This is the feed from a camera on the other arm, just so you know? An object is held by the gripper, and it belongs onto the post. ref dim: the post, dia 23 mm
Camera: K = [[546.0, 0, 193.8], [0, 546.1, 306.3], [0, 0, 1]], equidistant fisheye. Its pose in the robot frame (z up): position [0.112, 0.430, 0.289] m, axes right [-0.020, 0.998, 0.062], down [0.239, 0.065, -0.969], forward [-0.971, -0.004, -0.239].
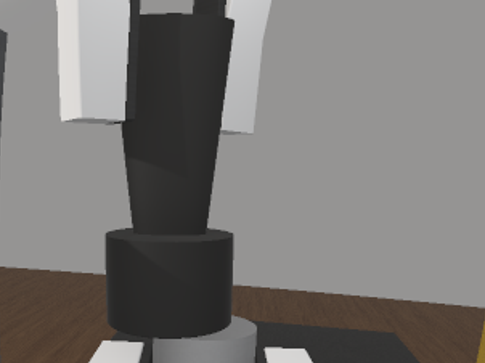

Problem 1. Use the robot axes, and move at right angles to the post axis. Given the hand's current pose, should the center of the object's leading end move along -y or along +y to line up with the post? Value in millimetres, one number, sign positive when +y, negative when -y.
8.1
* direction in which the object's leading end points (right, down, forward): [-0.01, 0.97, 0.25]
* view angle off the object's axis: 74 degrees
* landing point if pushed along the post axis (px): [169, 322]
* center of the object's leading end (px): [169, 320]
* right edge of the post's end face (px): [256, 326]
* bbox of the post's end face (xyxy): [153, 312, 256, 340]
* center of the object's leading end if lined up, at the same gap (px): [205, 322]
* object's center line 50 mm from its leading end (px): [171, 91]
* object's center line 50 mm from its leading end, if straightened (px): [176, 92]

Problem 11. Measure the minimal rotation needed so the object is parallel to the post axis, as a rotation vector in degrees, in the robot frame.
[-1, -1, 0]
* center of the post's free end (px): [205, 325]

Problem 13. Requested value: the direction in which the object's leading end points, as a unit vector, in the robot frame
[-0.01, 0.05, -1.00]
